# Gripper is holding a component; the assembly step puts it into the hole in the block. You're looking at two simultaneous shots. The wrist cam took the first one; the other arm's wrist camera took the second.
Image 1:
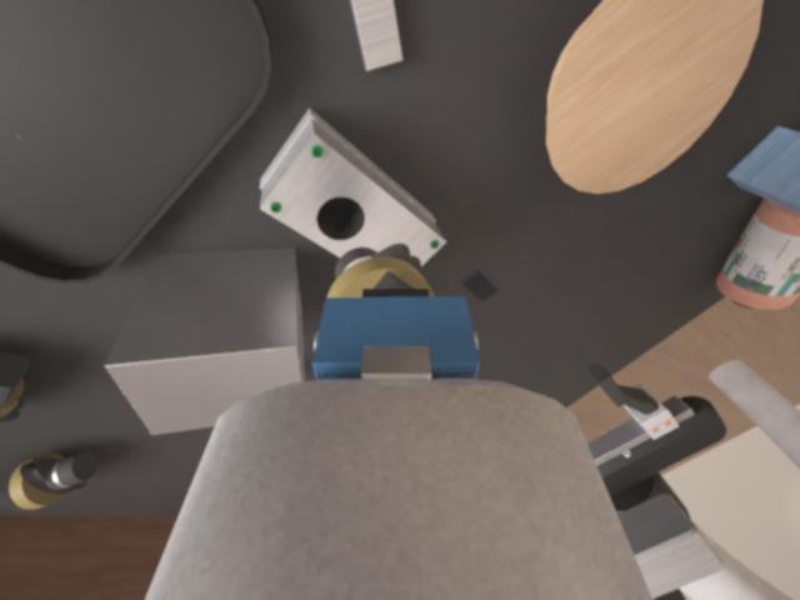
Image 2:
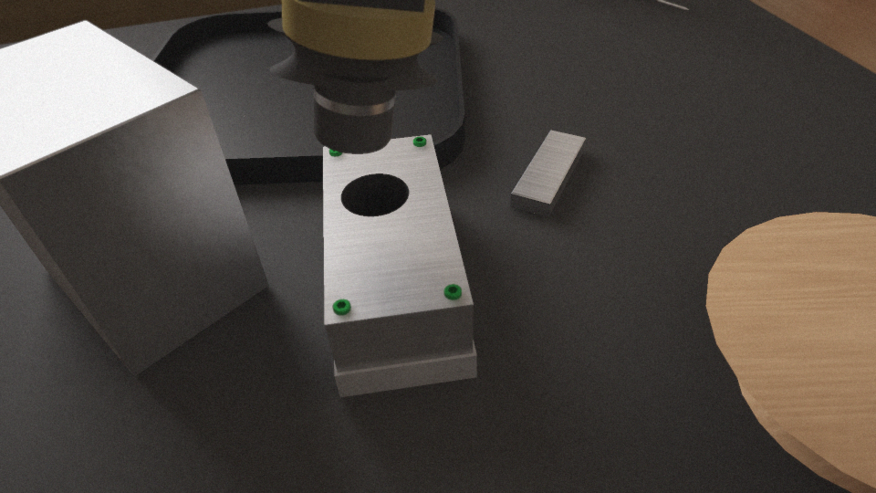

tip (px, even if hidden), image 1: [360, 270]
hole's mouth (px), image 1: [341, 219]
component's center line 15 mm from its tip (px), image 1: [367, 283]
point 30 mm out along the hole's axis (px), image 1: [348, 249]
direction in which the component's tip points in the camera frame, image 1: [-0.29, -0.50, 0.82]
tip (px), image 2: [352, 135]
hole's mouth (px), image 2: [375, 194]
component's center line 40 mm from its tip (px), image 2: [359, 10]
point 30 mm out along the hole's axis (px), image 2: [365, 126]
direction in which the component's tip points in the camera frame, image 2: [-0.13, 0.78, 0.62]
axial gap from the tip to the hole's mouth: 33.5 mm
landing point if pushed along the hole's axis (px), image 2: [365, 213]
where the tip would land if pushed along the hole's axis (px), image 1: [351, 235]

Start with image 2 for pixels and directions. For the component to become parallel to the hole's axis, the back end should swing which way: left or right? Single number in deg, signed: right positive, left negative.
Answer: -11

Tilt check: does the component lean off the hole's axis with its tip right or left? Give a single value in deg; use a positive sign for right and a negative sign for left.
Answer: -11

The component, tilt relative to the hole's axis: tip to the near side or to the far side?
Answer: near side

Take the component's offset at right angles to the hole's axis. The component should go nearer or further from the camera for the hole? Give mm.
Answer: Further, 10.4 mm.

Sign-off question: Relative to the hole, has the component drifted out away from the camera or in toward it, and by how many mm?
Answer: In toward the camera, 10.4 mm

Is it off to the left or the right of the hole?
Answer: left

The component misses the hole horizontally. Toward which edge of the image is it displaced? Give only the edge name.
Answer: left

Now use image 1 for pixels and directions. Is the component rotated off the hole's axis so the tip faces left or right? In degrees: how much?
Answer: left, 6 degrees

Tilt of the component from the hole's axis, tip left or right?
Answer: left
